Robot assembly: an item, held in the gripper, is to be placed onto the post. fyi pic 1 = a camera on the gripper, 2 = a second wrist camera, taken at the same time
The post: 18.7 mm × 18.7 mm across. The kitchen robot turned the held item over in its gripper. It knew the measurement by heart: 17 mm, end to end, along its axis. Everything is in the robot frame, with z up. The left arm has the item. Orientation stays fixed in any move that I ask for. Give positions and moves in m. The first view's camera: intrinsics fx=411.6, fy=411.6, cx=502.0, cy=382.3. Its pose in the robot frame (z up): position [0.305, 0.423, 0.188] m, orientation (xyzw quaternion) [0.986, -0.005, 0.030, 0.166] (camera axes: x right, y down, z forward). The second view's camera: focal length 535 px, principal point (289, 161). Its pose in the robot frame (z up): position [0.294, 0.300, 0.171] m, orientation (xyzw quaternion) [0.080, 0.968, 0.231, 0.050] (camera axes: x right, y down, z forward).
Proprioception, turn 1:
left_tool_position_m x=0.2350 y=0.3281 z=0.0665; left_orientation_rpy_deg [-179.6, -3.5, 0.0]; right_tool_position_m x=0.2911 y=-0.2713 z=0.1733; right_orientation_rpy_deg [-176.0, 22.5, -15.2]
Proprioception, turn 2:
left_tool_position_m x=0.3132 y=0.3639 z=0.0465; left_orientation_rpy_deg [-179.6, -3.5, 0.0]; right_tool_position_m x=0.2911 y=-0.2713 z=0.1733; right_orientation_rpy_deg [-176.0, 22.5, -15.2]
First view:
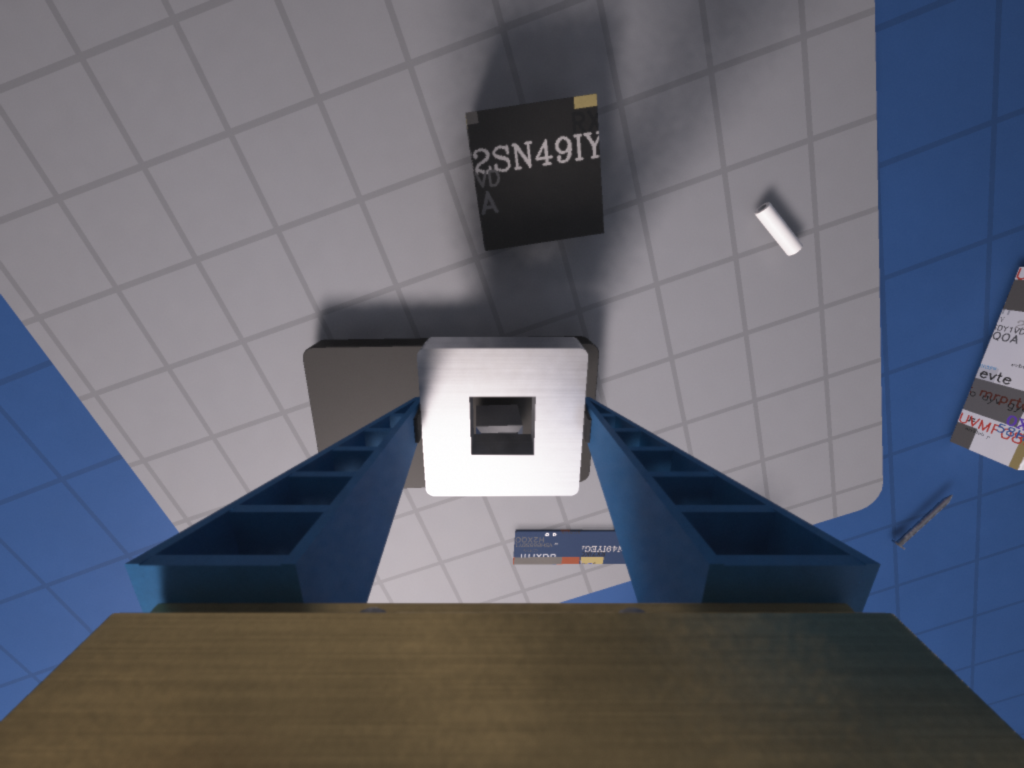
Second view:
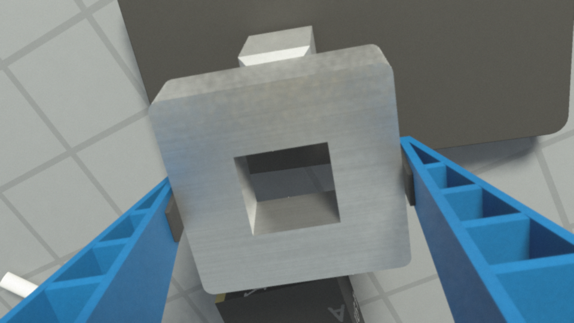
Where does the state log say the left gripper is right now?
x=0.3132 y=0.3639 z=0.0465

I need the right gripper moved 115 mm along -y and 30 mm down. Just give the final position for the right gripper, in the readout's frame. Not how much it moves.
x=0.2911 y=-0.3863 z=0.1433

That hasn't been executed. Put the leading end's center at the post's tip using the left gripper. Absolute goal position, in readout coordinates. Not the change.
x=0.3123 y=0.3446 z=0.0434
